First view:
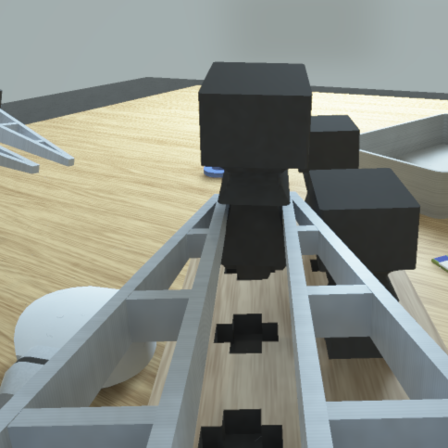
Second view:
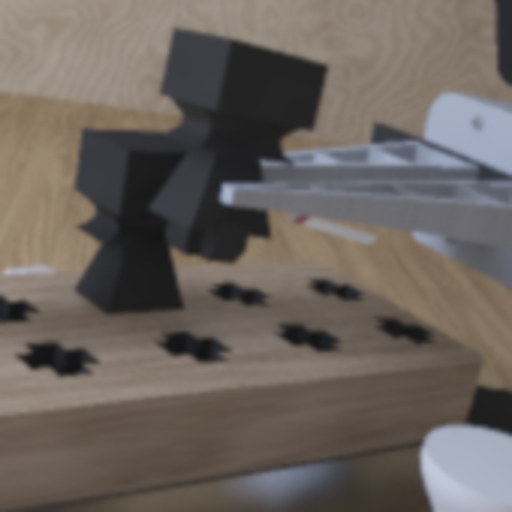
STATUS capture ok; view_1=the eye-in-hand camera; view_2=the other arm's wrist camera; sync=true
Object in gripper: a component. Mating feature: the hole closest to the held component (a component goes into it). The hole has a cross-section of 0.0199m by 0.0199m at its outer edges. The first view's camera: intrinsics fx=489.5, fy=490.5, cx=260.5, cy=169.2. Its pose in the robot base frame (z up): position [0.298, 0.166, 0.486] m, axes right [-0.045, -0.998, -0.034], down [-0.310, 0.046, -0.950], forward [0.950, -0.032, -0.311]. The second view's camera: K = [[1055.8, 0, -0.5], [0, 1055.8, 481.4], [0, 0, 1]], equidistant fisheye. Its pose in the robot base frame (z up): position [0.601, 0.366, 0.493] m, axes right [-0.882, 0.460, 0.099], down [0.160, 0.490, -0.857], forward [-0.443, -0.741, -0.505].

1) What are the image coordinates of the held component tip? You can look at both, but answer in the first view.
x=254, y=261

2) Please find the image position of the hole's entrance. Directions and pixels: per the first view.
x=246, y=332

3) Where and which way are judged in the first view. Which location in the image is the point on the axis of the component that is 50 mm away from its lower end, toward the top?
x=256, y=98

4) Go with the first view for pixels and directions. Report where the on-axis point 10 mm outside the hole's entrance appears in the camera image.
x=245, y=304

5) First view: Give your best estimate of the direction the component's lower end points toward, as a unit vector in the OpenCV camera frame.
[-0.02, 0.91, 0.42]

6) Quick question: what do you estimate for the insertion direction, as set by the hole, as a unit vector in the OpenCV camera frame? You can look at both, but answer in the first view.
[0.03, 0.95, 0.31]

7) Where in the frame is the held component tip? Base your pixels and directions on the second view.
x=203, y=253

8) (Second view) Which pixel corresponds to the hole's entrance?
x=193, y=346

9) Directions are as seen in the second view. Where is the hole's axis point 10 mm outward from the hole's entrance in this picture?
x=200, y=311

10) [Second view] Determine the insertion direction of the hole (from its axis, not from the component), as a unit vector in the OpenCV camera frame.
[-0.10, 0.86, 0.51]

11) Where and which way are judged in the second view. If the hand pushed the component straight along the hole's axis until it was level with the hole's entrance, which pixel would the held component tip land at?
x=187, y=341

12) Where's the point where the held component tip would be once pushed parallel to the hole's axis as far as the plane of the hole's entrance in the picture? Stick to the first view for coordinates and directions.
x=257, y=332

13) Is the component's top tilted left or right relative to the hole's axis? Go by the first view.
Right

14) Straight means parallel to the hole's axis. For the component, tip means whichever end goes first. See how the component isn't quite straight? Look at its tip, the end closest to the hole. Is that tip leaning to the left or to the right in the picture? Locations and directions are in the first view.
Left

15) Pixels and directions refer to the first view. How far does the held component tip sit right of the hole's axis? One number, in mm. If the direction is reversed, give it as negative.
3.5

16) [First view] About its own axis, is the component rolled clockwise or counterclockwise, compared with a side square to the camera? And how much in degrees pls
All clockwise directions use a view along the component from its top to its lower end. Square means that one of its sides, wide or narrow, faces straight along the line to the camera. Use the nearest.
Clockwise, 1°

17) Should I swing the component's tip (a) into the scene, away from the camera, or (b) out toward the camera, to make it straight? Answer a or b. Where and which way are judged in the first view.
b

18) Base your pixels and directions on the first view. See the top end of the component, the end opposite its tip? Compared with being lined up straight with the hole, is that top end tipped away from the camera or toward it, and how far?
Toward the camera, 7 degrees.

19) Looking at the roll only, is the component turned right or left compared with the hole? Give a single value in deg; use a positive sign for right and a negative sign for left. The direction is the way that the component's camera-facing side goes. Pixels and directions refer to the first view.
-1

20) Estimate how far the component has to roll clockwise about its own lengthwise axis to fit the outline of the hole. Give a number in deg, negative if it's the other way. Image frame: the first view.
-1

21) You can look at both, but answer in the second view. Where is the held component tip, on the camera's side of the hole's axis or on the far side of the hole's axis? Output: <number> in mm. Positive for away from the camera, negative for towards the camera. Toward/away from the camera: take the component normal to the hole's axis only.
2.9

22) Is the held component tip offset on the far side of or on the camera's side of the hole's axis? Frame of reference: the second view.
Far side
